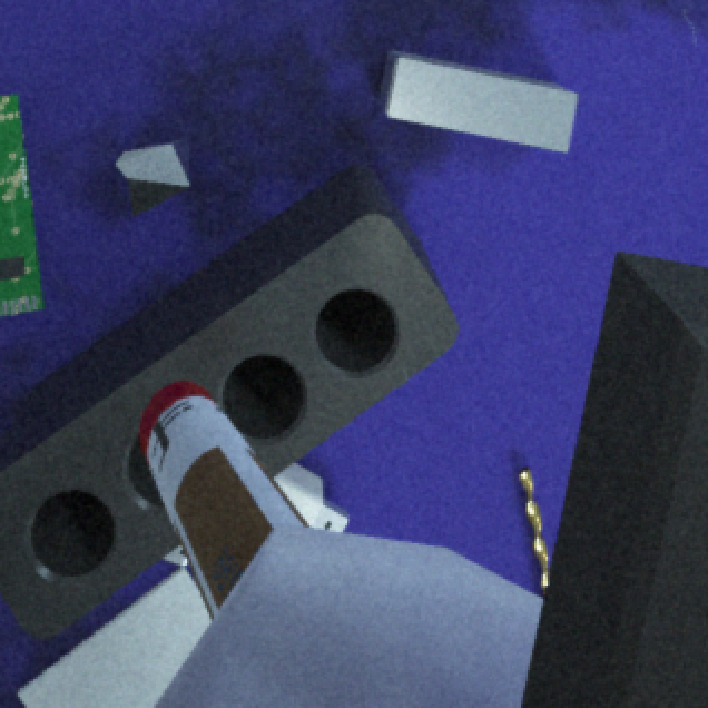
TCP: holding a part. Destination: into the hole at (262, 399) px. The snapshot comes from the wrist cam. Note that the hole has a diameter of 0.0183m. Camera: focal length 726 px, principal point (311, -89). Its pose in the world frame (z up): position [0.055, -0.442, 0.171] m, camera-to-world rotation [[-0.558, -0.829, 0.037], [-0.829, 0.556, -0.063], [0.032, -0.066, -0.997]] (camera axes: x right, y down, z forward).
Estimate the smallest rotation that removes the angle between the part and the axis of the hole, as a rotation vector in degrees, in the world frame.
[-24, -1, 0]
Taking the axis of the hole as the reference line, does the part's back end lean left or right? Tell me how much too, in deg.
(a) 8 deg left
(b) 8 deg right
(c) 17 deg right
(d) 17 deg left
c
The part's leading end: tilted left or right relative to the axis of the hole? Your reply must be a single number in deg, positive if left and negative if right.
17
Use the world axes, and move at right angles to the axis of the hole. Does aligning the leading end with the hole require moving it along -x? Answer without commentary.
yes
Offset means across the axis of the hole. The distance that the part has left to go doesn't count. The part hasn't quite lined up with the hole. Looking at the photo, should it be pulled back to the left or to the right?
It should be pulled back to the right.
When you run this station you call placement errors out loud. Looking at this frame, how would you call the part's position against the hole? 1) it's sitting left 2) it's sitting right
1
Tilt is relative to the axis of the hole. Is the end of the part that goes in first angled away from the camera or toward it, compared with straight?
away
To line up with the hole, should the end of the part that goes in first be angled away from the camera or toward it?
toward
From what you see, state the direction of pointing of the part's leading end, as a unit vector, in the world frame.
[-0.01, 0.40, -0.92]
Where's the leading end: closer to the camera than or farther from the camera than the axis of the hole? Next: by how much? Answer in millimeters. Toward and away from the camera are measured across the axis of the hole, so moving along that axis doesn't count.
1.9 mm closer
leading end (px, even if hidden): (177, 423)
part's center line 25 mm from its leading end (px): (204, 470)
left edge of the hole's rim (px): (222, 393)
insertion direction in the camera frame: [-0.03, 0.07, 1.00]
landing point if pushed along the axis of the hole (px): (187, 380)
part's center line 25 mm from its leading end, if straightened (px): (155, 516)
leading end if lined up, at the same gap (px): (260, 443)
